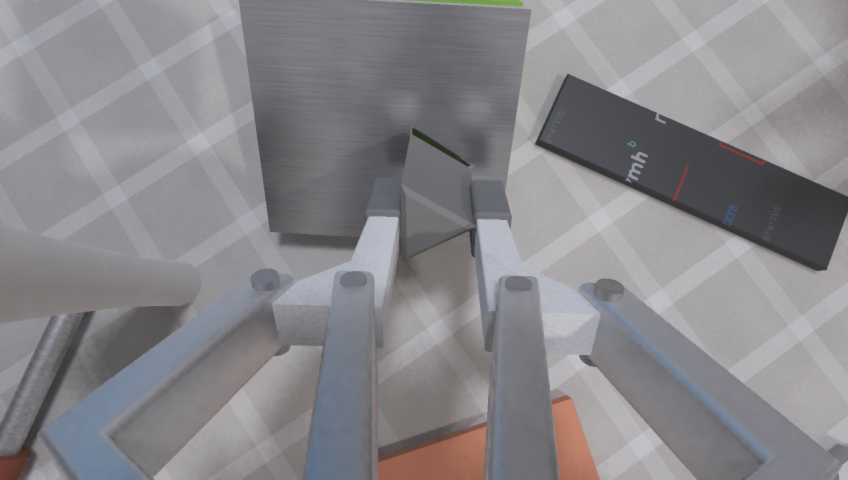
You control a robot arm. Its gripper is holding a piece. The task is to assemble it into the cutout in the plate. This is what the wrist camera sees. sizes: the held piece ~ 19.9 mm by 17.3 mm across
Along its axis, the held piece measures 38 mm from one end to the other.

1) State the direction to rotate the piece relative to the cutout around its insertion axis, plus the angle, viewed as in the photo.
clockwise, 2°
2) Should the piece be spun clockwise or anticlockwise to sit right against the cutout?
clockwise
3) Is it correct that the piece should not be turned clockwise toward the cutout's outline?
No
